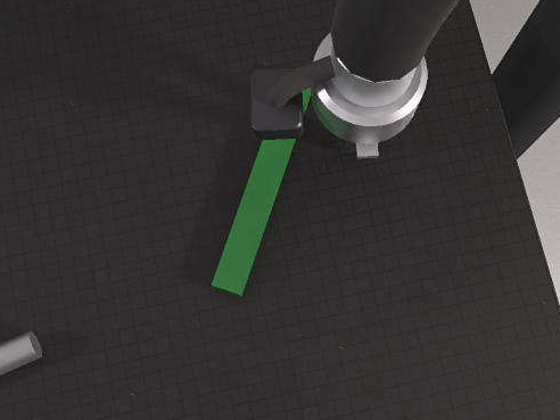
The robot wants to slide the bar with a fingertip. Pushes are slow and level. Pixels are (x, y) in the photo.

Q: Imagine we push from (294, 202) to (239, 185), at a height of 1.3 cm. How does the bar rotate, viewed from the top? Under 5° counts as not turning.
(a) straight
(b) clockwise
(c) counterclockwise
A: b
